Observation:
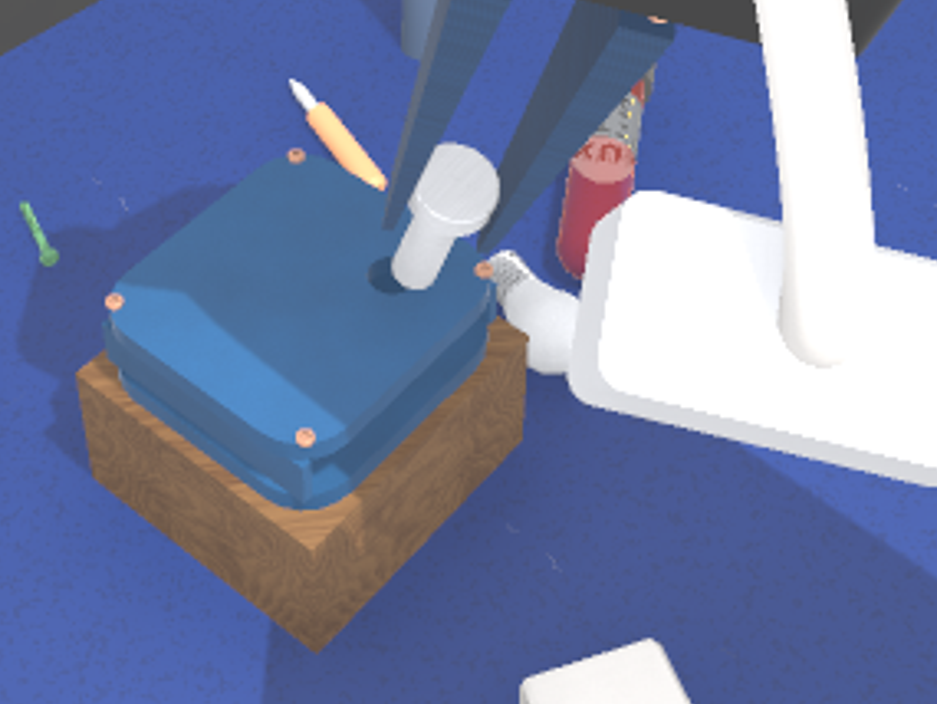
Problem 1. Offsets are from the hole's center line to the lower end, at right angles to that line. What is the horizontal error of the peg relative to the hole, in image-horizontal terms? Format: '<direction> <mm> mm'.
right 5.5 mm
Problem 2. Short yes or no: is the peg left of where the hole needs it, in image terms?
No
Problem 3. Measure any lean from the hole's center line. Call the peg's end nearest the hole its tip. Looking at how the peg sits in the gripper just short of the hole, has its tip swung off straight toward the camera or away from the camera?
Its tip has swung 15° away from the camera.
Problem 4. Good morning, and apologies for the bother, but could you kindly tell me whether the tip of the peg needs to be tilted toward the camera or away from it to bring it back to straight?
Toward
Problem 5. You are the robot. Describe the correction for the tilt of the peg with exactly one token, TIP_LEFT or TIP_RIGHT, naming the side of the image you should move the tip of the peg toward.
TIP_RIGHT
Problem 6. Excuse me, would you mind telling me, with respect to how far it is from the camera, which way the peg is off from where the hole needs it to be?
Too near the camera
